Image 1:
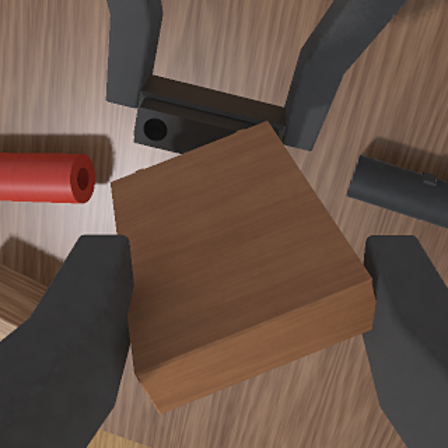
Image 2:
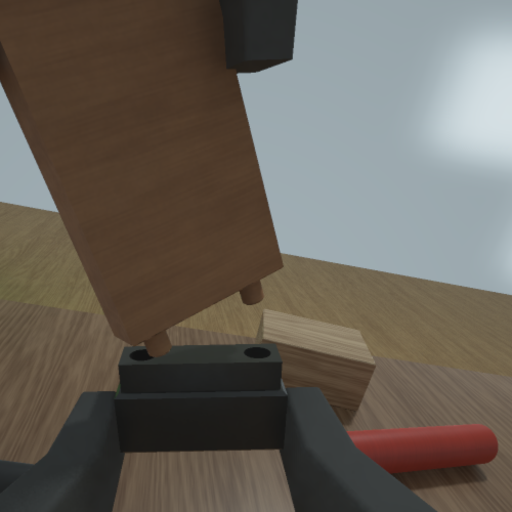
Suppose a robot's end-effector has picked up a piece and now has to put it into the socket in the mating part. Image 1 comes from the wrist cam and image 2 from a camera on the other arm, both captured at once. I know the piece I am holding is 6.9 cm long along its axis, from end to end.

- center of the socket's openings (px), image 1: (205, 142)
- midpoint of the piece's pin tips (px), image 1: (192, 157)
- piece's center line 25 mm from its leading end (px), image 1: (211, 208)
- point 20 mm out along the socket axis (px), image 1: (196, 174)
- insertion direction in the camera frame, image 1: [0.06, -0.48, 0.88]
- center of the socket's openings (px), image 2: (200, 353)
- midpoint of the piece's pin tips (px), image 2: (209, 325)
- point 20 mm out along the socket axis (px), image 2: (198, 269)
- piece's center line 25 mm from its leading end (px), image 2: (173, 219)
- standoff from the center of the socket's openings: 6.0 mm
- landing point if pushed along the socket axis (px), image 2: (209, 349)
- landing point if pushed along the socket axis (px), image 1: (195, 148)

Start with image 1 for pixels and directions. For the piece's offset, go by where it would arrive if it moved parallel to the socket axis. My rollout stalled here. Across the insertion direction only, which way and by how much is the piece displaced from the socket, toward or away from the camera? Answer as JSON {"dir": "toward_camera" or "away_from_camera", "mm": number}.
{"dir": "away_from_camera", "mm": 2.6}

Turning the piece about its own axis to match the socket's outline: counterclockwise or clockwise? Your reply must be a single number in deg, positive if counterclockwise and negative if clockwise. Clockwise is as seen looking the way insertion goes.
-31

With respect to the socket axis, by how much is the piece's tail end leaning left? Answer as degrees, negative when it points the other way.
-17

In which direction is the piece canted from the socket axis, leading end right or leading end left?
left

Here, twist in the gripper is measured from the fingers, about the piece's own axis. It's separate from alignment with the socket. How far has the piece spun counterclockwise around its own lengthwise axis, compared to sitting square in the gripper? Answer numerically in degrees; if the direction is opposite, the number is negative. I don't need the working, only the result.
17

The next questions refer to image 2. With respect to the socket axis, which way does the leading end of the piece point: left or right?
right

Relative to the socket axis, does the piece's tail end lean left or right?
left
